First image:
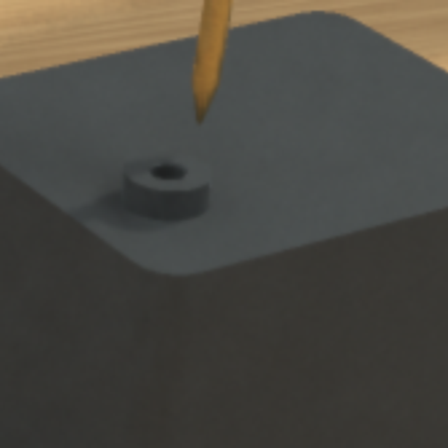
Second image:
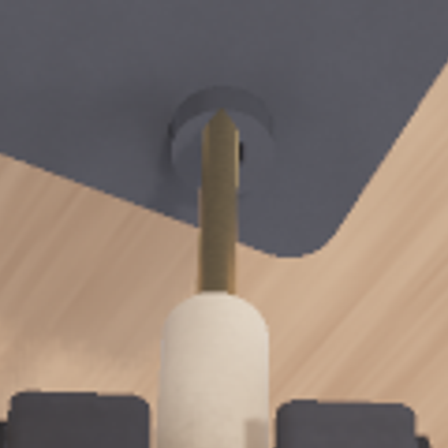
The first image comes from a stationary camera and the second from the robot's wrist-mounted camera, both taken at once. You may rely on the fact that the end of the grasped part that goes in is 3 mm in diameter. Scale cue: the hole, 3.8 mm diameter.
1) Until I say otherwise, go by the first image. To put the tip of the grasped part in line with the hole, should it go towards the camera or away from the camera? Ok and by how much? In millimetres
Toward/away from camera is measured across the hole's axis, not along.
6.0 mm towards
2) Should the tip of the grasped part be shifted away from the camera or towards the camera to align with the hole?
Towards
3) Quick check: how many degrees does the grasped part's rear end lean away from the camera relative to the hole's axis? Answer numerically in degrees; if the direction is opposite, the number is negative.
10
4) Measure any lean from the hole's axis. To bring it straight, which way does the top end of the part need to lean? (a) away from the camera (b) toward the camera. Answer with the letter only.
b
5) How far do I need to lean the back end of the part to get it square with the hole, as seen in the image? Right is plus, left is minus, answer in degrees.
-3°
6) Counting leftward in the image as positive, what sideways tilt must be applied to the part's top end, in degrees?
3°
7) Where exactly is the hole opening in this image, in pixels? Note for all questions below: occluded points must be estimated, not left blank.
(167, 171)
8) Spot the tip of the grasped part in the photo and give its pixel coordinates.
(199, 124)
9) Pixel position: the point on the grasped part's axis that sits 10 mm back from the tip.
(213, 29)
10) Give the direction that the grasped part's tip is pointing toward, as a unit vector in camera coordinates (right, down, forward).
[-0.11, 0.89, 0.44]
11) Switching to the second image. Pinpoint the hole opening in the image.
(223, 154)
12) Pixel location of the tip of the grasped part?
(221, 110)
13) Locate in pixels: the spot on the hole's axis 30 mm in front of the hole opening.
(230, 391)
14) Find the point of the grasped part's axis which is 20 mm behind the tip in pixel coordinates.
(218, 228)
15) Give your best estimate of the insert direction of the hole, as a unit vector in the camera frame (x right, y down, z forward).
[-0.04, -0.80, 0.60]
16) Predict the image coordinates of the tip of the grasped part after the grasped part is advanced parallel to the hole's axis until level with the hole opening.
(220, 90)
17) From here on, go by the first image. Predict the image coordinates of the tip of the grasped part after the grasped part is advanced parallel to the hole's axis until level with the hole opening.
(196, 148)
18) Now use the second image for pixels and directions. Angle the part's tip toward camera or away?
toward
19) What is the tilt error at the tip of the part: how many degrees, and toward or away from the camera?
10° away from the camera
